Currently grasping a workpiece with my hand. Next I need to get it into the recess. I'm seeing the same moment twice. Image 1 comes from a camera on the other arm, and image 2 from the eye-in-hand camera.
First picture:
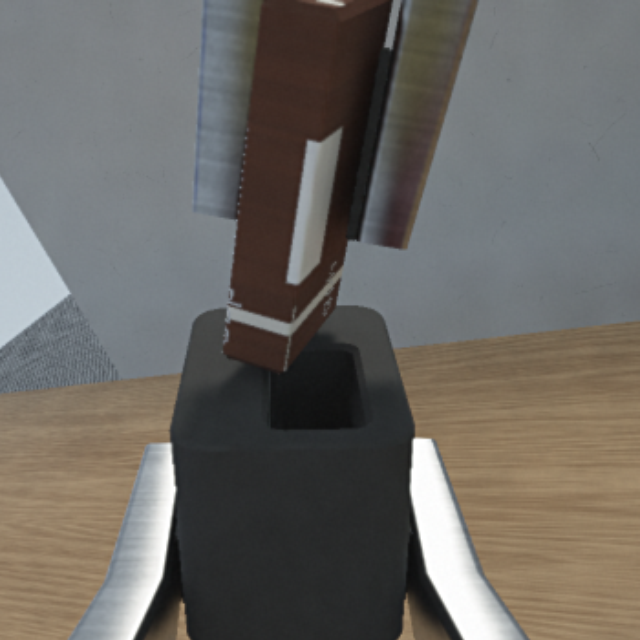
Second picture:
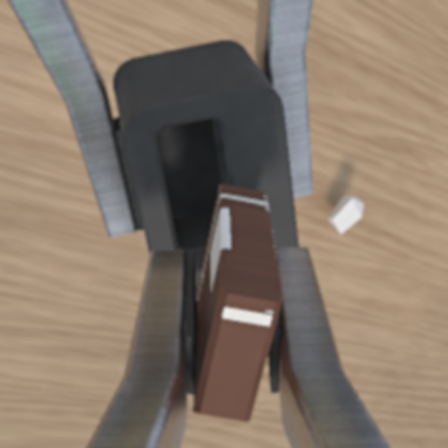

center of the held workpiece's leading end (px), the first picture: [281, 335]
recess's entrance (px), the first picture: [314, 382]
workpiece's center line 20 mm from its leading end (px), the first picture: [304, 184]
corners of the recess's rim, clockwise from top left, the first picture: [269, 346], [352, 344], [368, 425], [267, 427]
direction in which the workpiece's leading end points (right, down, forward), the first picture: [-0.13, 0.80, 0.58]
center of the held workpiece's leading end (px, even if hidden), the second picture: [231, 240]
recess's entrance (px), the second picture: [198, 188]
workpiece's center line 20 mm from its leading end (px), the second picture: [233, 290]
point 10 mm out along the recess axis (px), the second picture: [208, 214]
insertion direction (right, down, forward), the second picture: [-0.16, -0.51, 0.84]
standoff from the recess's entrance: 2.1 mm
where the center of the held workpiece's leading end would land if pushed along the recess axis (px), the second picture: [228, 235]
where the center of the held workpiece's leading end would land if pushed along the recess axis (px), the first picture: [281, 350]
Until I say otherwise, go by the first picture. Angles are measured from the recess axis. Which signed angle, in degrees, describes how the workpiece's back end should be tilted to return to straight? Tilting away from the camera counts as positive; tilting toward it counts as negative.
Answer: +6°
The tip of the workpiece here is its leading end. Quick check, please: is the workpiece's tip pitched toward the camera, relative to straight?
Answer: No
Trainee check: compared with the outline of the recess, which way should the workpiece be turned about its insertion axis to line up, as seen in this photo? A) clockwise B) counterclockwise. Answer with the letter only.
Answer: B
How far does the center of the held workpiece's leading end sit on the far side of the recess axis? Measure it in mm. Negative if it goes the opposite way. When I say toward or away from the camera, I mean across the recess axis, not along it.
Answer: 10.2
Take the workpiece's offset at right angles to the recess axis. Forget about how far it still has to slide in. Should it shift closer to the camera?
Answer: Yes
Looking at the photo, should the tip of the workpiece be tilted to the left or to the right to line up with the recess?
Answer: To the right.
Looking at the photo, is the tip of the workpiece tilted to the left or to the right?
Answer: To the left.
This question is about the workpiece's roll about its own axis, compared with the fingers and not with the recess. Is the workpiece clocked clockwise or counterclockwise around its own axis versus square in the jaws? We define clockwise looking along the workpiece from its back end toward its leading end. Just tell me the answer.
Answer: clockwise
